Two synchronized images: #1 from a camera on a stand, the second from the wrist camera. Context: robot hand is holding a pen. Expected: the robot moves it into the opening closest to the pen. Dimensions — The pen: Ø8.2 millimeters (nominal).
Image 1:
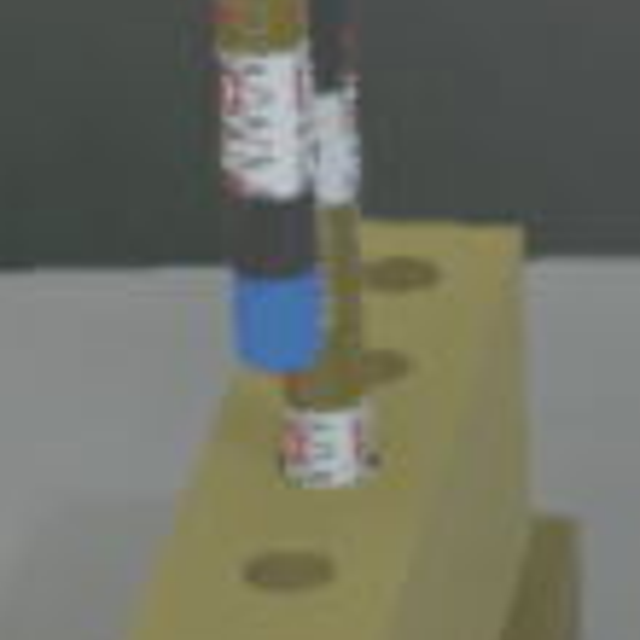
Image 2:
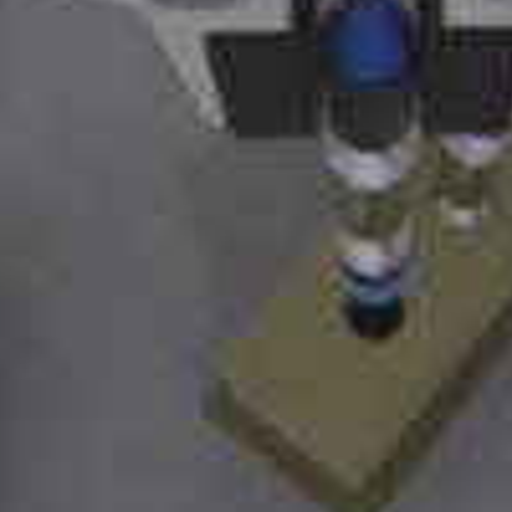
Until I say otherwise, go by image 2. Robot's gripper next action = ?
It's lined up and straight, so slide it straight in.
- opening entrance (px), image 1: [289, 566]
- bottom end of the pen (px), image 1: [279, 358]
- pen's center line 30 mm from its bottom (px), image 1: [265, 67]
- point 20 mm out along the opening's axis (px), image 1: [280, 379]
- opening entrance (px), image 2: [375, 309]
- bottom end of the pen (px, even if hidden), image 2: [374, 274]
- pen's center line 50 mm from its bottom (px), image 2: [371, 163]
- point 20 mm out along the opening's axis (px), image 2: [374, 278]
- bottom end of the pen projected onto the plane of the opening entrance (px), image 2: [375, 309]
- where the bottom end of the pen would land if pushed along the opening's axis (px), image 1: [289, 566]
